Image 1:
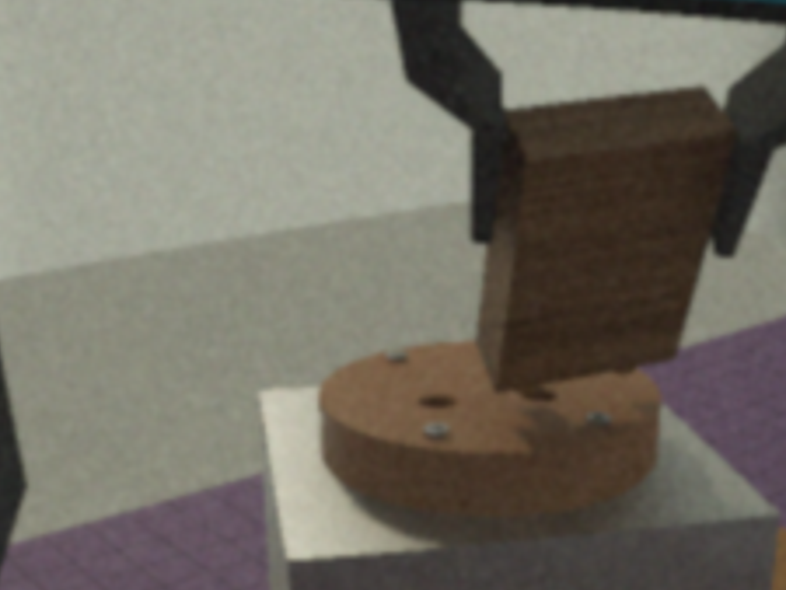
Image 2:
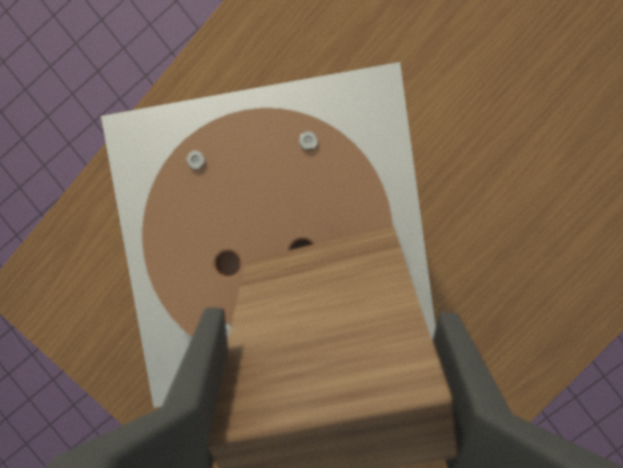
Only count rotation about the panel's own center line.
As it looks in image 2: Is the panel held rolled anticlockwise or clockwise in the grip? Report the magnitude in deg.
anticlockwise, 17°

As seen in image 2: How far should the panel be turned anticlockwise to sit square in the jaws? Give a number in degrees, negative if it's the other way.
-17

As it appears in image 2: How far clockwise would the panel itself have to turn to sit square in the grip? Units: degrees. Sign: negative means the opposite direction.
17

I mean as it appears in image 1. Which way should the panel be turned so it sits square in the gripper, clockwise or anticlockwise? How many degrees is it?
clockwise, 17°

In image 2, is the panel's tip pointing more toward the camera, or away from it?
away
